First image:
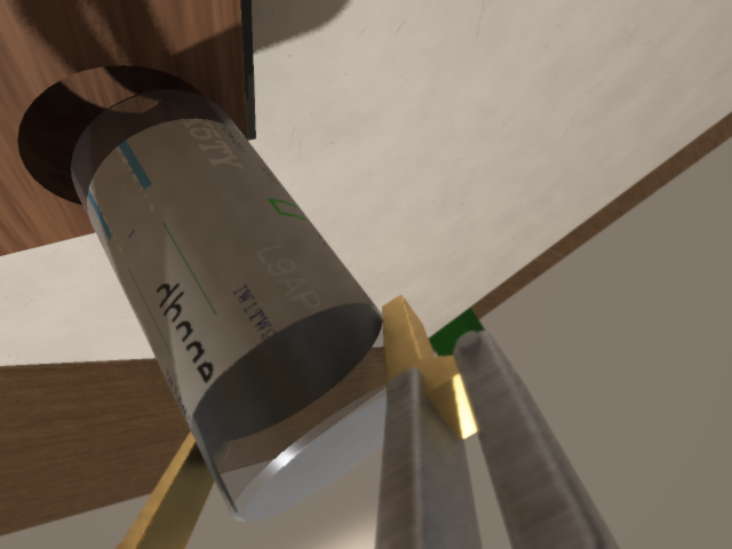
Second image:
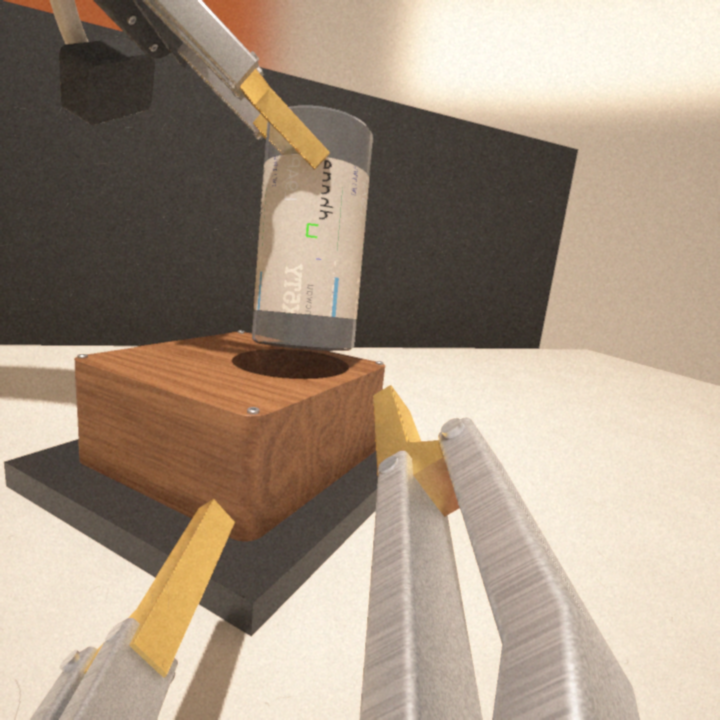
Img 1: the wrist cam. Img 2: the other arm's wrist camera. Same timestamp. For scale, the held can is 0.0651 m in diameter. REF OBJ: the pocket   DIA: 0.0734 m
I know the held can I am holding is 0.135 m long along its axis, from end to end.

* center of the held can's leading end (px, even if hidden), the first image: (161, 161)
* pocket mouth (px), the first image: (129, 146)
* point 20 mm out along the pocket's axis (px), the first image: (141, 182)
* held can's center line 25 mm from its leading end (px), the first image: (186, 201)
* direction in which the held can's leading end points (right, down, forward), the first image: [-0.56, -0.70, 0.44]
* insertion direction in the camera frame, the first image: [-0.44, -0.79, 0.43]
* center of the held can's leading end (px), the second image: (303, 345)
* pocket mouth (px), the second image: (291, 362)
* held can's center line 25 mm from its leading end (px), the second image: (306, 307)
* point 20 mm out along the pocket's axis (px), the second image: (293, 331)
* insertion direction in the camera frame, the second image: [-0.10, 0.97, 0.23]
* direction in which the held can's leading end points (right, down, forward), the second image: [-0.09, 0.99, 0.08]
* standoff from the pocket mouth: 9.7 mm
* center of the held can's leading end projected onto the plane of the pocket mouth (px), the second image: (302, 360)
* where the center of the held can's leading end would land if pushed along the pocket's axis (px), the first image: (154, 144)
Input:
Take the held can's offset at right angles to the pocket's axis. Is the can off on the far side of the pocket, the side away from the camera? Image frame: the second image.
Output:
Yes
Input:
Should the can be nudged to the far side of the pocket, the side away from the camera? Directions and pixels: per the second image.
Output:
No
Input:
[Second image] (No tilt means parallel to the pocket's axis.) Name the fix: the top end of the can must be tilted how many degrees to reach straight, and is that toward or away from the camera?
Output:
9 degrees toward the camera
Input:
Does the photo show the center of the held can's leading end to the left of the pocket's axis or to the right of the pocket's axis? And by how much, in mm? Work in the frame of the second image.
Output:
6.6 mm right
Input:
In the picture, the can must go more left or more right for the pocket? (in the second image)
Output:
More left
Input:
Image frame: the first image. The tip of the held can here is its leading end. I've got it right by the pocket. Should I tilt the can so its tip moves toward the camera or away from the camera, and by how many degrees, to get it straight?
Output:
Tip toward the camera, 4°
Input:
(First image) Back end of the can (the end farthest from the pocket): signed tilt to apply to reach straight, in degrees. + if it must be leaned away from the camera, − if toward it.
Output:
4°
